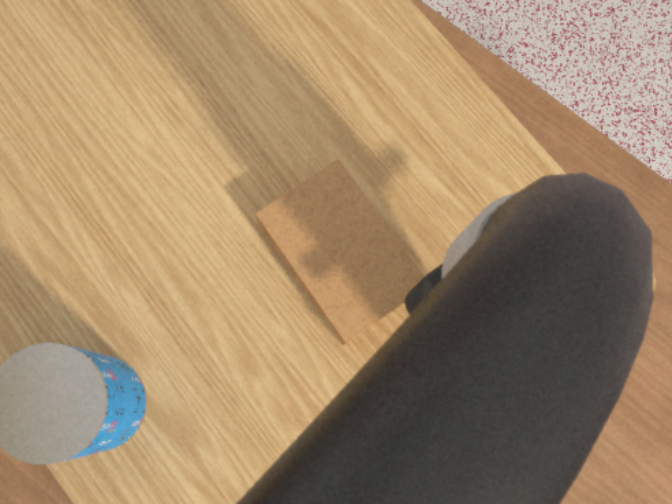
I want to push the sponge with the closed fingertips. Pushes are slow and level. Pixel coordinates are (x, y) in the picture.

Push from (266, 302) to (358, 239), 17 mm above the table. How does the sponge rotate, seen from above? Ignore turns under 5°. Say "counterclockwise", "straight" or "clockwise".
straight
